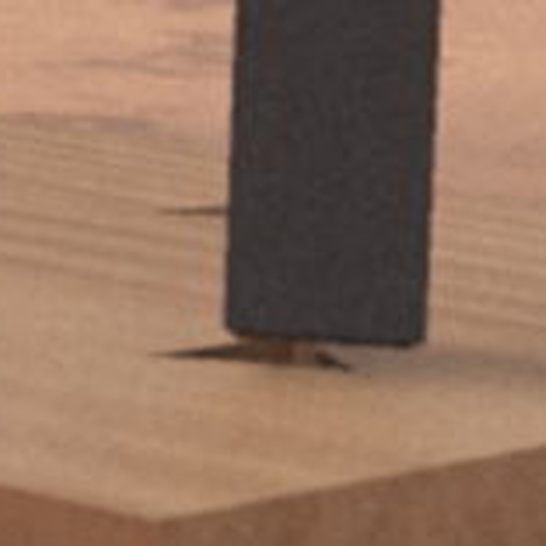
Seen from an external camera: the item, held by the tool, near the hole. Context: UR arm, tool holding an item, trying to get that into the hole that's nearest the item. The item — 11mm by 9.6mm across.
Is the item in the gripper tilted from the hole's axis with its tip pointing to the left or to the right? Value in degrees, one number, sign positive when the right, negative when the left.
-2

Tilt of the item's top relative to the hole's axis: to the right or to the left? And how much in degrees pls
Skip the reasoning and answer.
2 degrees right

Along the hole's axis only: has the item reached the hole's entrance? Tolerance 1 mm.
yes

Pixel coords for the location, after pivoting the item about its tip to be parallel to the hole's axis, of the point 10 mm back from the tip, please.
(310,152)

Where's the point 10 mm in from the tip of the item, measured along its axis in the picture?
(317,151)

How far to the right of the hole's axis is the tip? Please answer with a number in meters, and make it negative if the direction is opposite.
0.0024

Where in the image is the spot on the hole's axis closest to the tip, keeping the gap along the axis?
(264,335)

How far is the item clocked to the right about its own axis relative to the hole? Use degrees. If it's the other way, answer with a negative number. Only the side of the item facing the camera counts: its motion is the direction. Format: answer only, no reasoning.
28

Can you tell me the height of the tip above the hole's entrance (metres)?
0.0010

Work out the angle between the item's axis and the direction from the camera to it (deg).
90

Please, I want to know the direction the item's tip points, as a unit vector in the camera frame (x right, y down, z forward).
[-0.07, 0.98, 0.17]

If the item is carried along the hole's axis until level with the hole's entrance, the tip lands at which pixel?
(309,361)

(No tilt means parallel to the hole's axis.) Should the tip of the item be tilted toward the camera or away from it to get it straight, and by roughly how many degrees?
Away from the camera, 10°

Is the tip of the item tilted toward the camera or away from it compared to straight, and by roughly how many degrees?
Toward the camera, 10°

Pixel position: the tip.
(309,343)

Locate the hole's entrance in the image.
(264,353)
